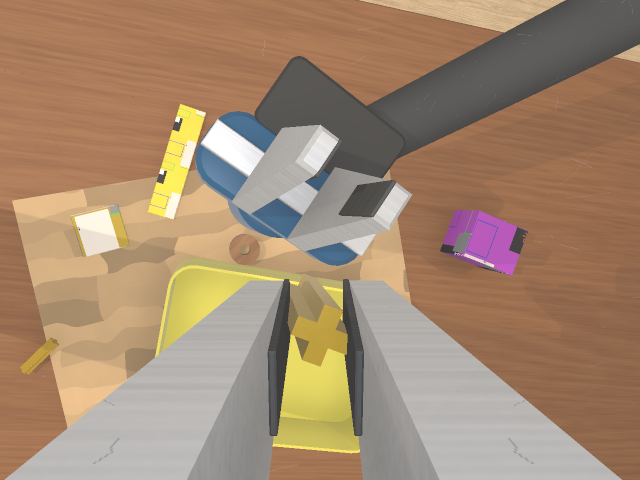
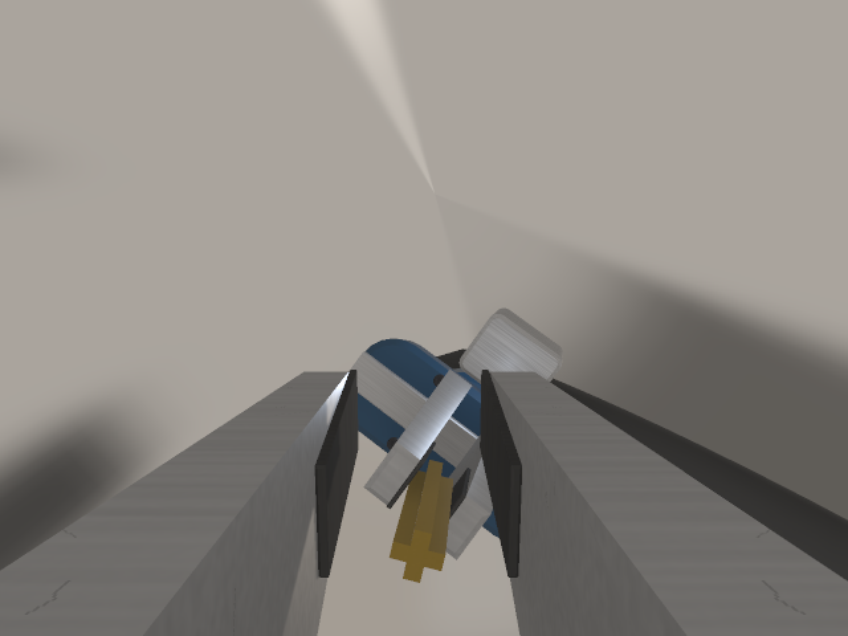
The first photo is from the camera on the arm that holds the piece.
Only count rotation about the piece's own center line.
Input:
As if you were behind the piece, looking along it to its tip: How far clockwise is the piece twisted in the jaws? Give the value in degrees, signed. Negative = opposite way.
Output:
22

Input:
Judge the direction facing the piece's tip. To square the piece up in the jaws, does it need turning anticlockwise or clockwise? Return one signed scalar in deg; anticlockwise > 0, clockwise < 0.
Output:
-22

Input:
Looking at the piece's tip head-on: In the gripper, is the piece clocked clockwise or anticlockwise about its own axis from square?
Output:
Anticlockwise
